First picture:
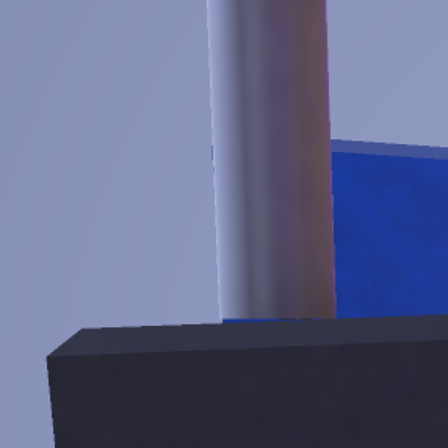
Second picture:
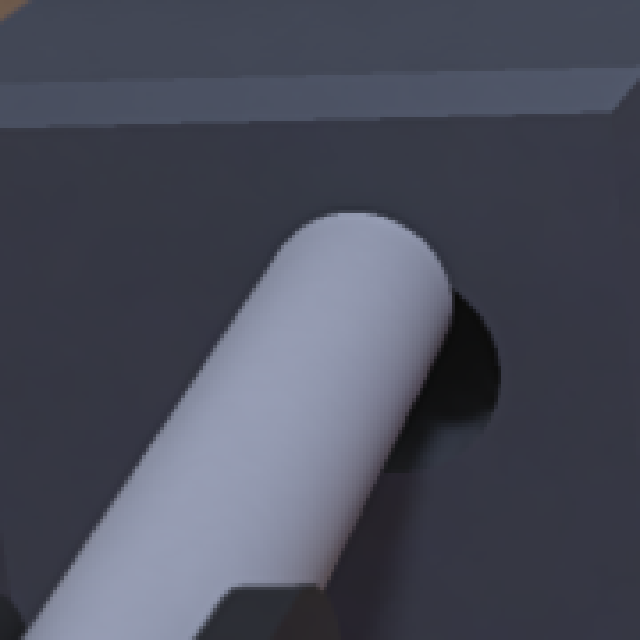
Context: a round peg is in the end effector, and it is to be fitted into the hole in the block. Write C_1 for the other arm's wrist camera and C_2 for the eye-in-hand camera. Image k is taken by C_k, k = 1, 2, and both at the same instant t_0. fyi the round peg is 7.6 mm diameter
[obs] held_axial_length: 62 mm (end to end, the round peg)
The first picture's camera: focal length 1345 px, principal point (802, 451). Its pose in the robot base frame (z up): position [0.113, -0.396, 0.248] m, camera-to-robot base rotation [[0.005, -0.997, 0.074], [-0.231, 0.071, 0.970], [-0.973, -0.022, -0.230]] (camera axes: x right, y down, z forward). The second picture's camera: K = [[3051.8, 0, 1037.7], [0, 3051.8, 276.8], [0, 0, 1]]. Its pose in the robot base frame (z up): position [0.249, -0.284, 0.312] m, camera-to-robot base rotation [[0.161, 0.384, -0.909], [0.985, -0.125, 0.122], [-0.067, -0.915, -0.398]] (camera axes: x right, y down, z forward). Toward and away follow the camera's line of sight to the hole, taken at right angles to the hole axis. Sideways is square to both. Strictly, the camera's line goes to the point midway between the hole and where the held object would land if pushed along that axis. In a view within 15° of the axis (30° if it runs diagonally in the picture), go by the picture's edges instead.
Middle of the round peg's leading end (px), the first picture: (278, 318)
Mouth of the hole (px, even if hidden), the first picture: (330, 321)
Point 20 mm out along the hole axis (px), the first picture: (308, 32)
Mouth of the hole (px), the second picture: (390, 370)
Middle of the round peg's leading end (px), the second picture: (359, 298)
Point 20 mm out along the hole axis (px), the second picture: (276, 564)
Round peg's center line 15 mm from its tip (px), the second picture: (276, 446)
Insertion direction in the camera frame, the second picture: [0.00, -0.32, 0.95]
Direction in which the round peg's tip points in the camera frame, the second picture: [0.00, -0.36, 0.93]
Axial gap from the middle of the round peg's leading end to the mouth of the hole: 0.3 mm
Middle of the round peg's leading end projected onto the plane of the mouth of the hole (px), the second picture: (361, 296)
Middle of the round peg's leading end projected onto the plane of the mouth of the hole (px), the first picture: (279, 323)

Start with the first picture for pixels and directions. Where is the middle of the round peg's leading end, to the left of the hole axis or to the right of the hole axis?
Left

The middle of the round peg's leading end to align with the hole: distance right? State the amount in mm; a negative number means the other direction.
3.4

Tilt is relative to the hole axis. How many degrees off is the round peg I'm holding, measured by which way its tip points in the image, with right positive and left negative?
-2°

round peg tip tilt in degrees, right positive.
-2

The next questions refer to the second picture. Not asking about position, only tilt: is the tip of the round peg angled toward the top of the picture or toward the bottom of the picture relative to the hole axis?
Up

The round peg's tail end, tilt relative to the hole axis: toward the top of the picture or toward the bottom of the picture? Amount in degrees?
2° down

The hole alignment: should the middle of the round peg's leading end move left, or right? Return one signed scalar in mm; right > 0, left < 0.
1.0

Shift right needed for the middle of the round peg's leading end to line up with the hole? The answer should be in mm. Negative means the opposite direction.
1.0
